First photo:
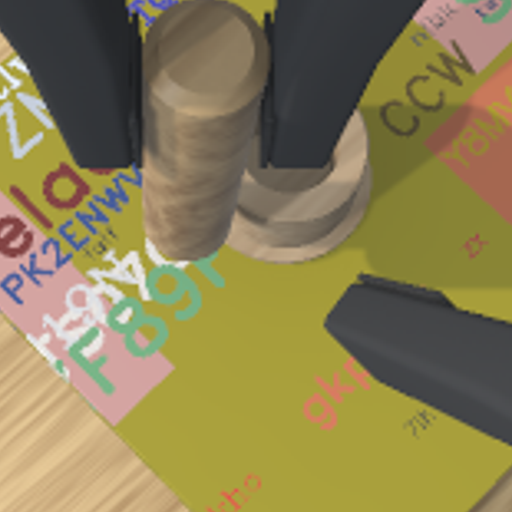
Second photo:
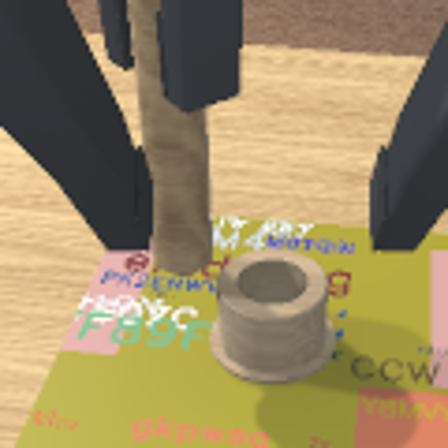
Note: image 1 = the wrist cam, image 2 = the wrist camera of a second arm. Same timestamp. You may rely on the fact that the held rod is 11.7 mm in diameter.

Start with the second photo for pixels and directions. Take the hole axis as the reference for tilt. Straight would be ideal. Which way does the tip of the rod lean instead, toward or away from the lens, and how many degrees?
Away from the lens, 2.3°

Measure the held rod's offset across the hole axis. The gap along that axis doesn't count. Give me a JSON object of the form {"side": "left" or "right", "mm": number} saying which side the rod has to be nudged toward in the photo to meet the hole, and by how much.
{"side": "right", "mm": 17.2}

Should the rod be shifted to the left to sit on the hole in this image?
No

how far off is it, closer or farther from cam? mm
farther, 5.2 mm
